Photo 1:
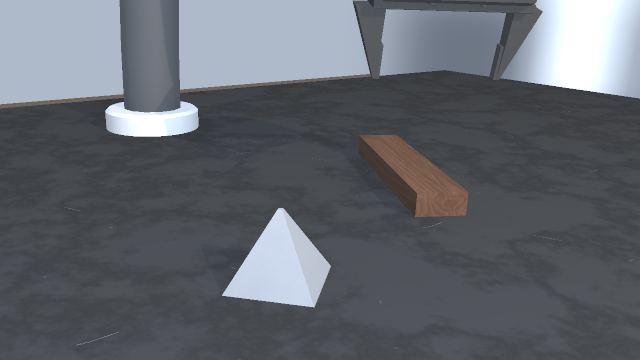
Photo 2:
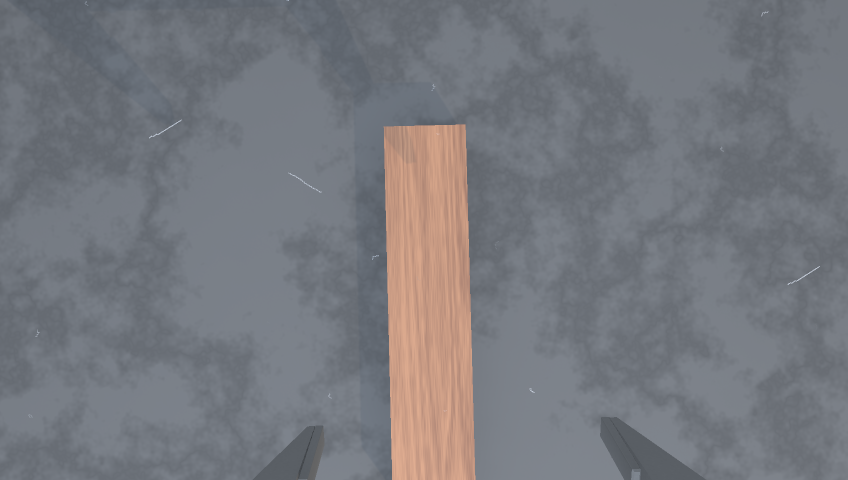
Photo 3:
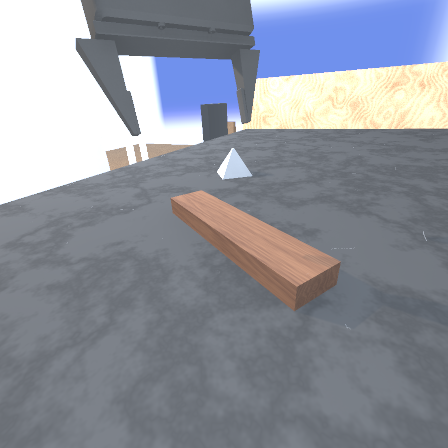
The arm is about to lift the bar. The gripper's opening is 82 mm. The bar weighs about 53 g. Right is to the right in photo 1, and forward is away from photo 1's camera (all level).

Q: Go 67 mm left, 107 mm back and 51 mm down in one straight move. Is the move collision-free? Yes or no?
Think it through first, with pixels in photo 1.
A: Path of the gripper's tip: (435, 78) to (339, 195)
Height above the table: 81 mm to 30 mm
Nothing is in the way.
Answer: Yes
